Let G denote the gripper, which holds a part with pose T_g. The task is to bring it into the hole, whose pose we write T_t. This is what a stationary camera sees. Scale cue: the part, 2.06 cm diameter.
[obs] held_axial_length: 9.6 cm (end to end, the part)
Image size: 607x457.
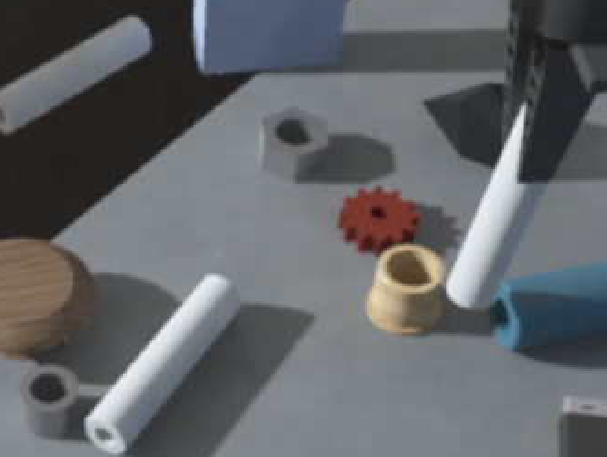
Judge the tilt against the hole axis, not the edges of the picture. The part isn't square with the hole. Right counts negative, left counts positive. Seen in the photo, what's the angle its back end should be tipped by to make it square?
7.3°
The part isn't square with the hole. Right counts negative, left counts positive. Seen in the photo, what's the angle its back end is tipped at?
-7.3°
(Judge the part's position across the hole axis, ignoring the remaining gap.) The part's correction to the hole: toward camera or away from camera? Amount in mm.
Away from camera, 20.0 mm.
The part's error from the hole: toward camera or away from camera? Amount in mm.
Toward camera, 20.0 mm.
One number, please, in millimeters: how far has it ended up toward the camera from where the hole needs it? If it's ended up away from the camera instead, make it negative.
+20.0 mm
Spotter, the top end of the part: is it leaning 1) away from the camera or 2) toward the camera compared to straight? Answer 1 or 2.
1
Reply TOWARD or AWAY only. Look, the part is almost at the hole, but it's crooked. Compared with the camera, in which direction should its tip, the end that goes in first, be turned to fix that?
AWAY
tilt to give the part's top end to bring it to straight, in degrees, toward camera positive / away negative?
+4.3°
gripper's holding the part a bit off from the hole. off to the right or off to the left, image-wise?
to the right
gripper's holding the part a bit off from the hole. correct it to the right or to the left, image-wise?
to the left
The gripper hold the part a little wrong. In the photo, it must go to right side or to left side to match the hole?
Left side
